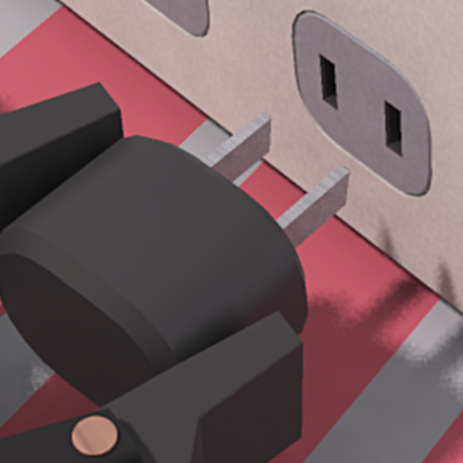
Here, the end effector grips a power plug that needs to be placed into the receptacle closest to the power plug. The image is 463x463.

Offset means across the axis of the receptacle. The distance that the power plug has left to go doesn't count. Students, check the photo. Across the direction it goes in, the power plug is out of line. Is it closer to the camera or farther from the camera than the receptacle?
Closer
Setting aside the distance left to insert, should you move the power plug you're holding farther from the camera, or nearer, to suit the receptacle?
Farther
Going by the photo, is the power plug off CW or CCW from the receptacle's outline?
It's off 9° CW.
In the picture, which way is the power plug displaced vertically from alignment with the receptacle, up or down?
Down
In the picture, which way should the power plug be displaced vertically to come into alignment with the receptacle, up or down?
Up
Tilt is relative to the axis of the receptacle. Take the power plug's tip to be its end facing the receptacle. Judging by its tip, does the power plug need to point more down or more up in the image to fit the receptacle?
down
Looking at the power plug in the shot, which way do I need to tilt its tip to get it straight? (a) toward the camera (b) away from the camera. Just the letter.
a
